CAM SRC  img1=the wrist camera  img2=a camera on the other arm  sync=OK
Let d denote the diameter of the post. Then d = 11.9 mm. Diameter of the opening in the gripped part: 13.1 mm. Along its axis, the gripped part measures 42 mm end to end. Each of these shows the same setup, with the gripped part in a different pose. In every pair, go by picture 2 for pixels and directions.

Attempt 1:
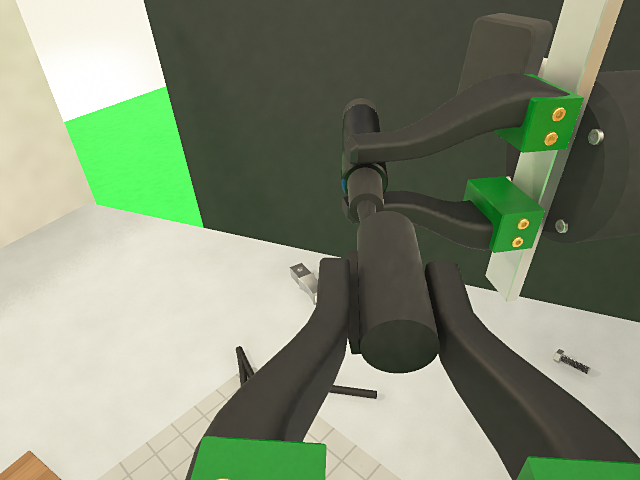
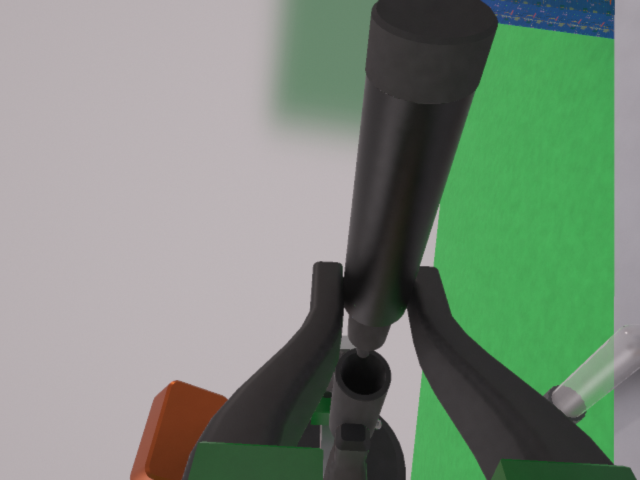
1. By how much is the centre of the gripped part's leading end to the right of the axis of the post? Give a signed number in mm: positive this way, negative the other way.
1

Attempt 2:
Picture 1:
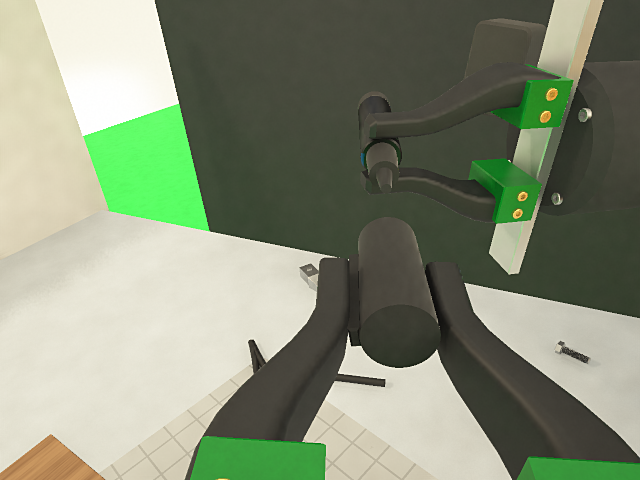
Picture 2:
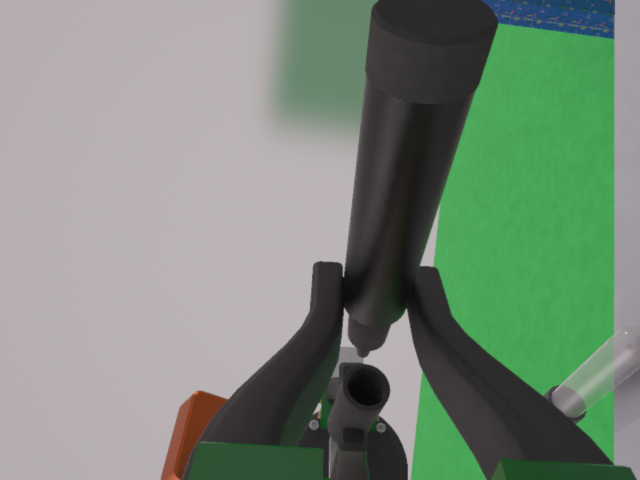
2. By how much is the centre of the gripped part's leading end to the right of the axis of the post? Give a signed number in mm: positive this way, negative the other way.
4

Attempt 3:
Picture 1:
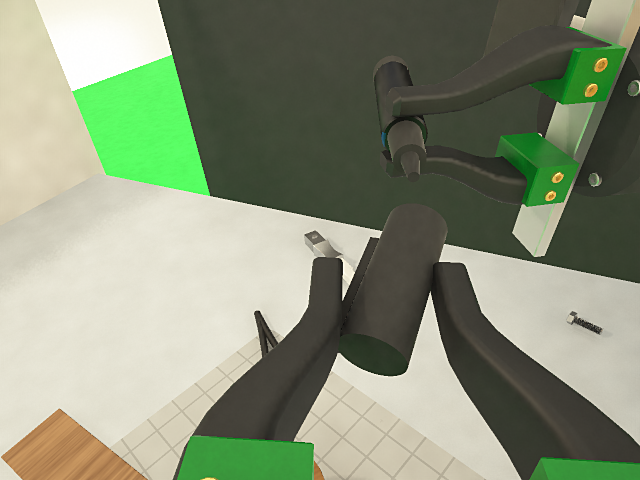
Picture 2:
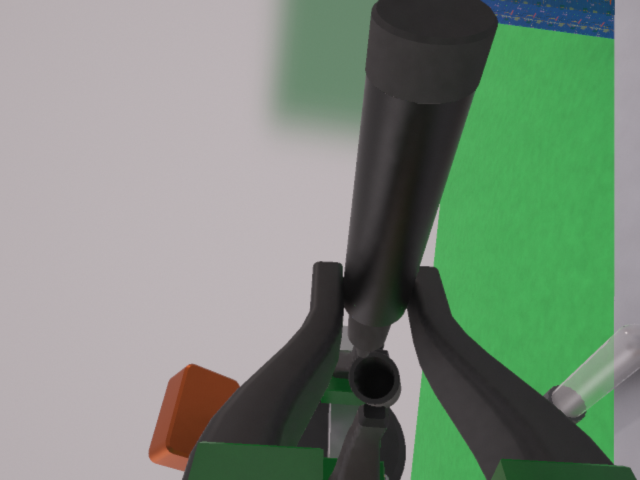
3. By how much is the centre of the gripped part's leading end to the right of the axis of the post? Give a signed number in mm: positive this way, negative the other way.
5

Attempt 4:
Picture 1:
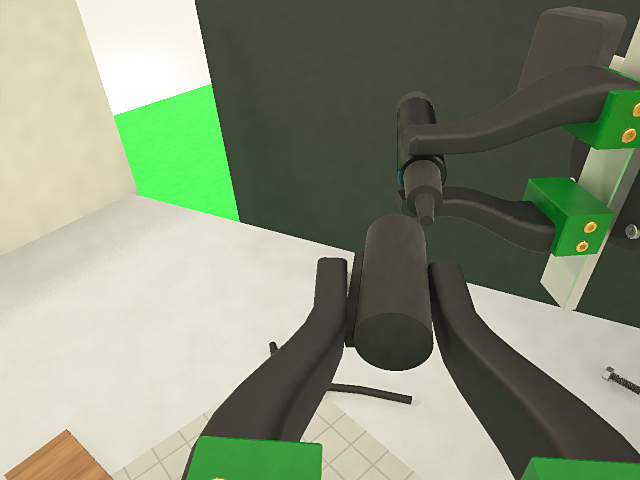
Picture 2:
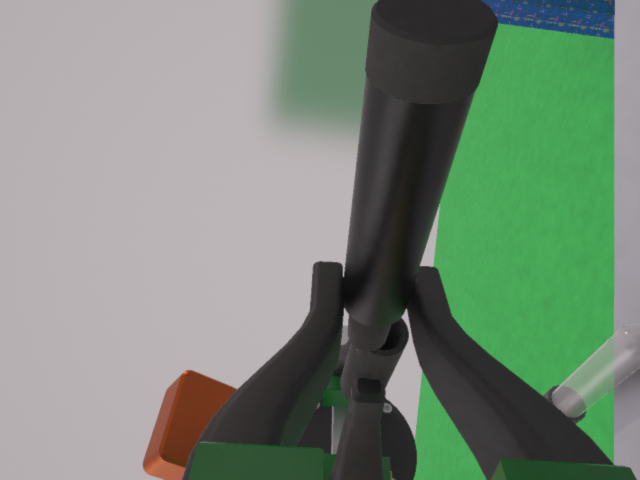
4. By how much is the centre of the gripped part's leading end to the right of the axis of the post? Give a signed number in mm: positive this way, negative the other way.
4
